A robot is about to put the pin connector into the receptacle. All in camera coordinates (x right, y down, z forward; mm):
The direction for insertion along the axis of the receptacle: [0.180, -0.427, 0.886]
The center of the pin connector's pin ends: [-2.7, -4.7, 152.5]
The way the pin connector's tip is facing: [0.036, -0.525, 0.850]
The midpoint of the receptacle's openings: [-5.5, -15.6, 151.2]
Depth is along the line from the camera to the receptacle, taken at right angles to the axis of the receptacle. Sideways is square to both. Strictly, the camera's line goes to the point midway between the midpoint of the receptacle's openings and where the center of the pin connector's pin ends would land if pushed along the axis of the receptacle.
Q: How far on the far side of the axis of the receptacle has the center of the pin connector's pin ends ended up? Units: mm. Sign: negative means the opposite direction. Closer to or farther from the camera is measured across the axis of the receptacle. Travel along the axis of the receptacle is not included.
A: 7.7

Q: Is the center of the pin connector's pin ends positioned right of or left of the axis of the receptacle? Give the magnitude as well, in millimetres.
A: Right, 7.9 mm

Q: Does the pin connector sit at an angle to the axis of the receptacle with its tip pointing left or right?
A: Left

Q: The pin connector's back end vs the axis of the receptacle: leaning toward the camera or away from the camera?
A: Away
